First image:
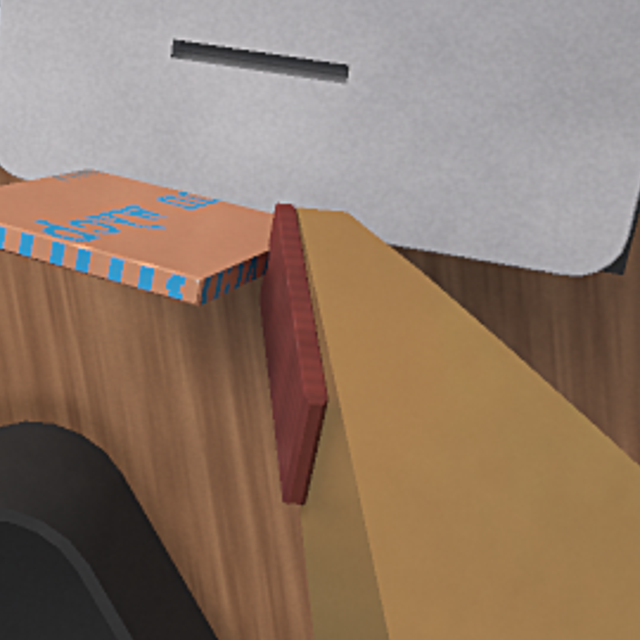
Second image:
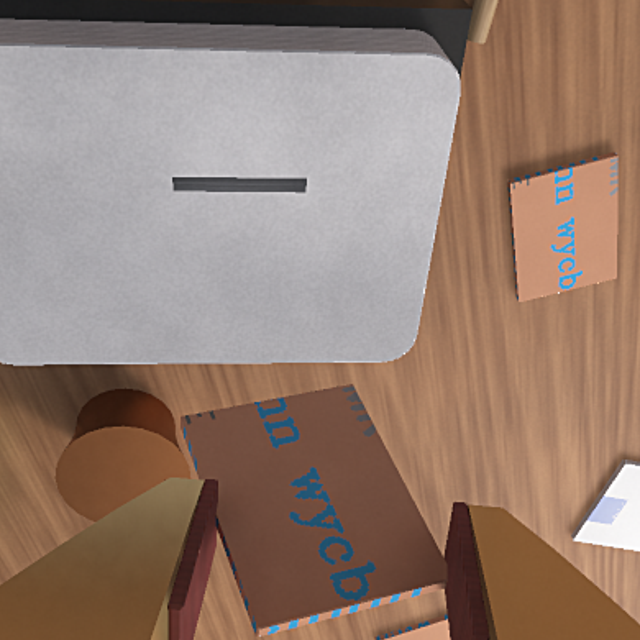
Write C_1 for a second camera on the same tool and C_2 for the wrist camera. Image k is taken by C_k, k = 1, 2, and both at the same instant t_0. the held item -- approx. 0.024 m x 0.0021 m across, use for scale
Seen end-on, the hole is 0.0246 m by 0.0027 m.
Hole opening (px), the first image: (258, 61)
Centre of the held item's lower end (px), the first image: (200, 206)
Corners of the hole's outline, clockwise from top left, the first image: (173, 39), (350, 65), (346, 84), (170, 57)
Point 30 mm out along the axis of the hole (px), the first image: (235, 121)
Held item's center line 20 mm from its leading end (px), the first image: (116, 232)
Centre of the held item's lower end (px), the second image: (267, 404)
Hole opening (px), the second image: (240, 184)
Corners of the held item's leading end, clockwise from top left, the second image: (180, 415), (352, 382), (349, 393), (179, 426)
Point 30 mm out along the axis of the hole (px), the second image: (251, 264)
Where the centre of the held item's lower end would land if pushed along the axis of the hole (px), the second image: (238, 194)
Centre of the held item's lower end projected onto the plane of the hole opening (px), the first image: (262, 49)

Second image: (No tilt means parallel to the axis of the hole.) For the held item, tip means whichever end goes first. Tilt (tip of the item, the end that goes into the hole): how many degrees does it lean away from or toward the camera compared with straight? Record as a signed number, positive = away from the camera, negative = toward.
-13°

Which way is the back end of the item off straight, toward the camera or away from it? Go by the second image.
Away from the camera, by 13°.

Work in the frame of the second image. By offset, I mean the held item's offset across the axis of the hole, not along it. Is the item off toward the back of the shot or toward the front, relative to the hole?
Toward the back

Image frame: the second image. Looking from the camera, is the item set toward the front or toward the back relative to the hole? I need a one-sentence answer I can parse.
It is set toward the back.

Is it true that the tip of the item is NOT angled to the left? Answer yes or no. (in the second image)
no

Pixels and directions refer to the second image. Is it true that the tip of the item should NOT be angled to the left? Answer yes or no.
yes

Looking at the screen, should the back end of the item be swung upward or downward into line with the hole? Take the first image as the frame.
downward

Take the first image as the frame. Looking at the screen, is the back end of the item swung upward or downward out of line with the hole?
upward
